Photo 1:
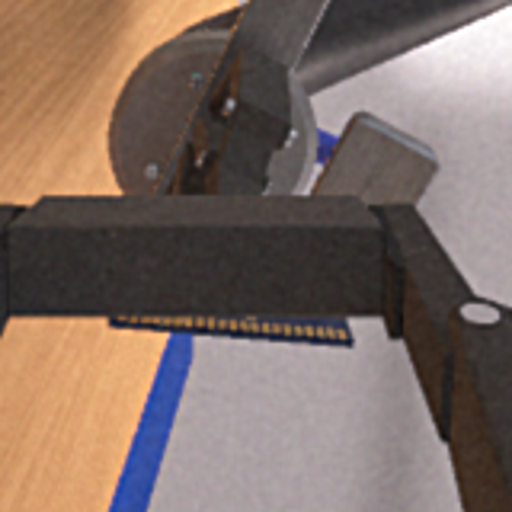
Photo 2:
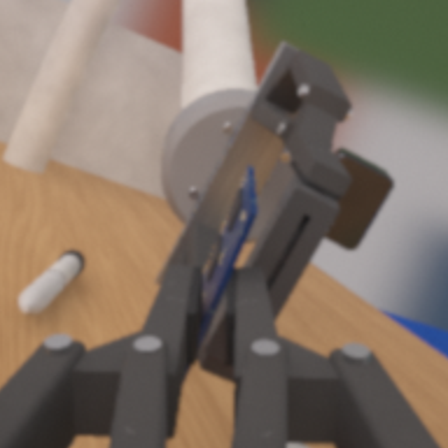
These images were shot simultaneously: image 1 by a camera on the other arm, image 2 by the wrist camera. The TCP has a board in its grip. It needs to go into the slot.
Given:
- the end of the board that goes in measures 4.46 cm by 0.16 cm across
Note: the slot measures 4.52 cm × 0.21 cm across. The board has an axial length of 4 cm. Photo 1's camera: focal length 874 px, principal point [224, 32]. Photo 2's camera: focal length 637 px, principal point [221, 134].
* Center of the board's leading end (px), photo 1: [231, 334]
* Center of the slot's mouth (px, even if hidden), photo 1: [199, 234]
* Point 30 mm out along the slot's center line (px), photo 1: [203, 201]
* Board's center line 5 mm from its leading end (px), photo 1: [230, 322]
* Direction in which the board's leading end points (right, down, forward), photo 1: [0.03, 0.12, -0.99]
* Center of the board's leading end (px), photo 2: [221, 237]
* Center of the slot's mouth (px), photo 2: [269, 282]
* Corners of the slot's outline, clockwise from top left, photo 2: [304, 213], [311, 217], [236, 349], [229, 345]
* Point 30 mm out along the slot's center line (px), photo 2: [264, 327]
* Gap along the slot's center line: 1.8 mm
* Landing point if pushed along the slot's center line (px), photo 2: [221, 235]
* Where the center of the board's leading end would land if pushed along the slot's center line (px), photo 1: [231, 338]
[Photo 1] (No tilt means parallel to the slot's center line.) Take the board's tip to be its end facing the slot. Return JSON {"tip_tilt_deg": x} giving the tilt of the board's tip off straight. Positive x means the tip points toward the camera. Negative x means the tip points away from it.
{"tip_tilt_deg": -6}
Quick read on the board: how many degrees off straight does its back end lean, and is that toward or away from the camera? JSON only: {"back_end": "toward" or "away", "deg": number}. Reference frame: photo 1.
{"back_end": "toward", "deg": 6}
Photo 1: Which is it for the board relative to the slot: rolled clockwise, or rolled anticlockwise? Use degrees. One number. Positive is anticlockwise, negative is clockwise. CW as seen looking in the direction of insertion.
6
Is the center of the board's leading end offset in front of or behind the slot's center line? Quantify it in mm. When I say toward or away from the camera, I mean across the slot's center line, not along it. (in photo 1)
Behind, 18.2 mm
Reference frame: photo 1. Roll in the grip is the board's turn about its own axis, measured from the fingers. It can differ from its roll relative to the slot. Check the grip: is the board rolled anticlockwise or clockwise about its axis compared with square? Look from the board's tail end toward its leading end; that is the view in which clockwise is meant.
Clockwise
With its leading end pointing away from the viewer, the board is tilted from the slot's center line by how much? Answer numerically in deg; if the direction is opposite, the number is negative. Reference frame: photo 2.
-3
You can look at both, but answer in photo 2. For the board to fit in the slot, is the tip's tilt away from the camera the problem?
No
